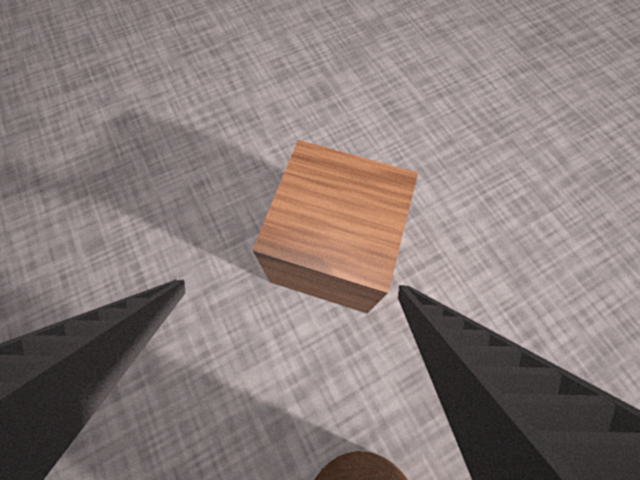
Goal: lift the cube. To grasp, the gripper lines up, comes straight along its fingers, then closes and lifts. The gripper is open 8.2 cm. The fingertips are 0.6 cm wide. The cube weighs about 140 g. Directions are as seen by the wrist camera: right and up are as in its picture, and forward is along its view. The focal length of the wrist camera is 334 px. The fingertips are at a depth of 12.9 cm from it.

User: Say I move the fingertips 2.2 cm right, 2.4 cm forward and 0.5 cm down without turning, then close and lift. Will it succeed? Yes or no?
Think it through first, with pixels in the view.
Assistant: Open fingertips: [255, 290] and [434, 294]
Their height above the table: 5.2 cm
Way in: clear.
The fingers overlap it by 0.7 cm from their tips.
They only catch its edge, so the first finger pushes it aside.
Answer: No
